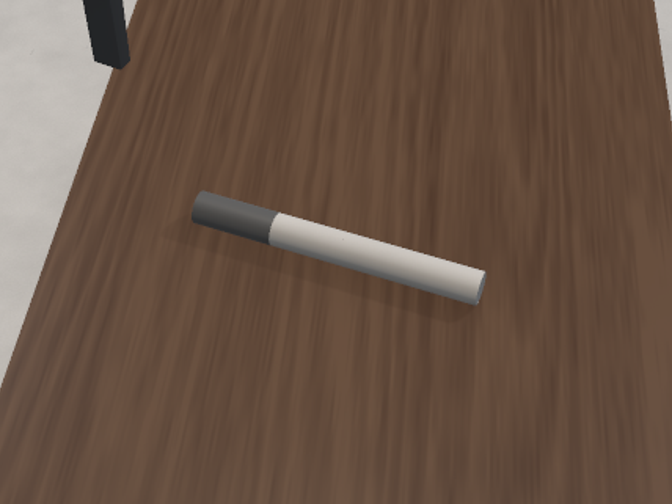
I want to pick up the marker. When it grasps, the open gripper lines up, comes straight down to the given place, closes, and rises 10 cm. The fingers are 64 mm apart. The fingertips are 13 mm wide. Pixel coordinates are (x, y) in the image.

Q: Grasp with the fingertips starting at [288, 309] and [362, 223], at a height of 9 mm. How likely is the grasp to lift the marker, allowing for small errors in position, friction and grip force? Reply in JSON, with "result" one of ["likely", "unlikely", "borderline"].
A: {"result": "borderline"}
